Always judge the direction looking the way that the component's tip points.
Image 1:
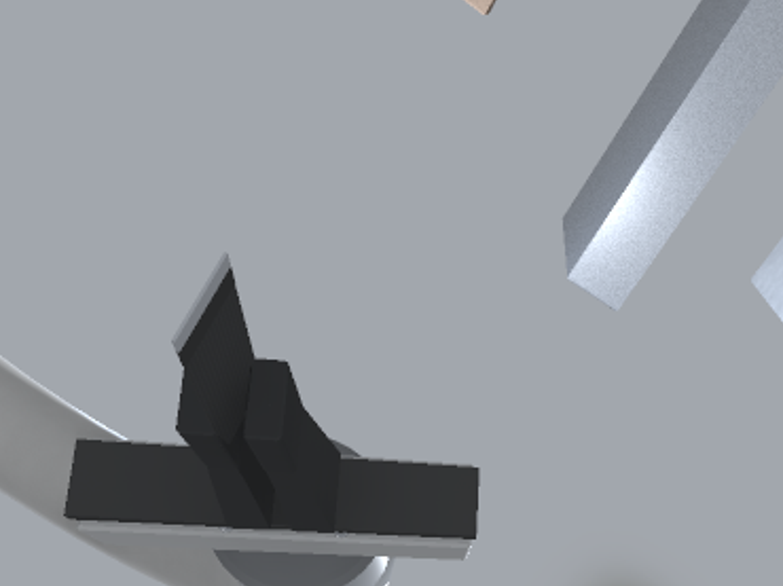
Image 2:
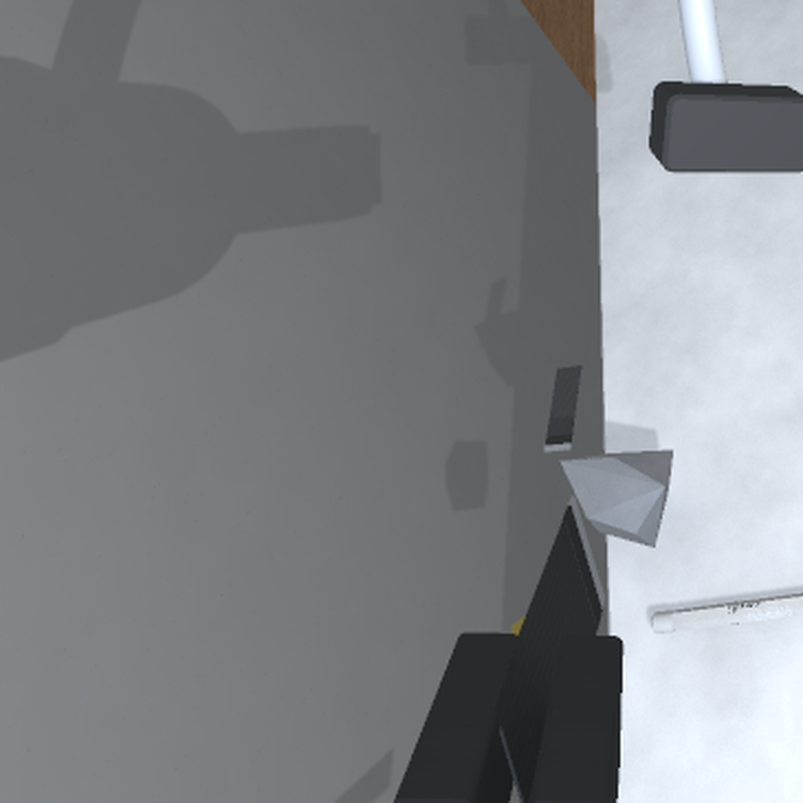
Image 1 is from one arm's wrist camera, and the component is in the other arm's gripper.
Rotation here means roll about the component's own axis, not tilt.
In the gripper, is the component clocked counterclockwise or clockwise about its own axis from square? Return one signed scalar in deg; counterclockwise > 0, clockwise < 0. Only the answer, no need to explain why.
18.6
